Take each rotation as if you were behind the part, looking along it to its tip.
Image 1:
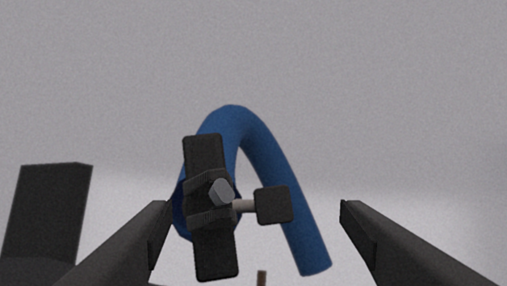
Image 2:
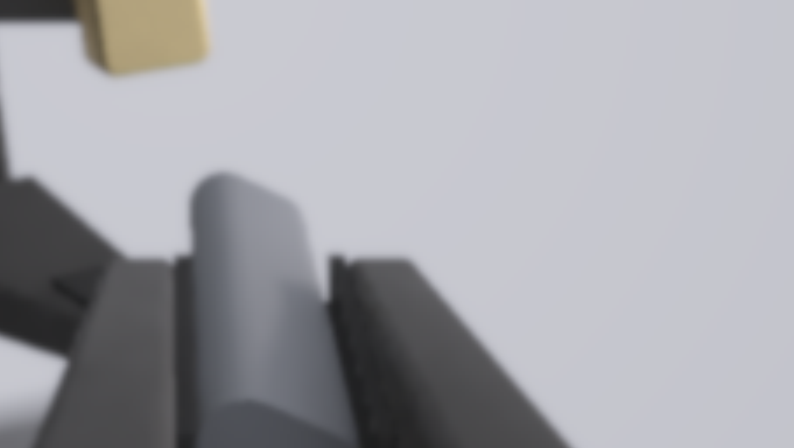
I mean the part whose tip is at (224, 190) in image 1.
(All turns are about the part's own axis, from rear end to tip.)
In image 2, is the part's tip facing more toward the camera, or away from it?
Away

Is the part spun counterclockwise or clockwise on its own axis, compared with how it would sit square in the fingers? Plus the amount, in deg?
Clockwise, 26 deg

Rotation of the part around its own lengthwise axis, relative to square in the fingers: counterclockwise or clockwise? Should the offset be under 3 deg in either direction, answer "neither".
Clockwise

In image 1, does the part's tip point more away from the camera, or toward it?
Toward
